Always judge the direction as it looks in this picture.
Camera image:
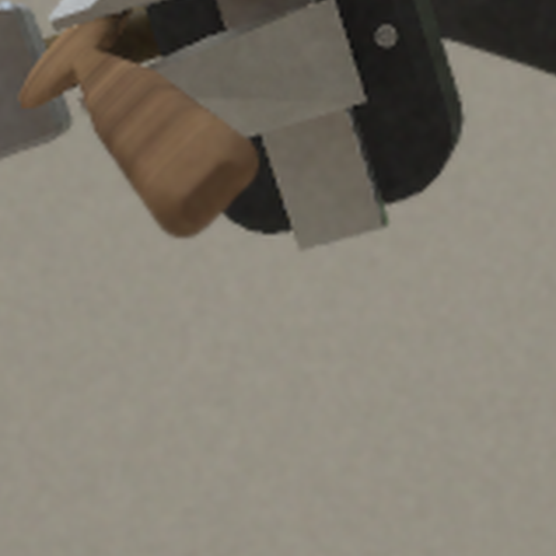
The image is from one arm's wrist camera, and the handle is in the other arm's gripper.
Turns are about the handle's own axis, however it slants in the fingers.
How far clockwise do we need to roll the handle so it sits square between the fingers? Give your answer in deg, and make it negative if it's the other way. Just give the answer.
27
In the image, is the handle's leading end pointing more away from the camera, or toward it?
toward
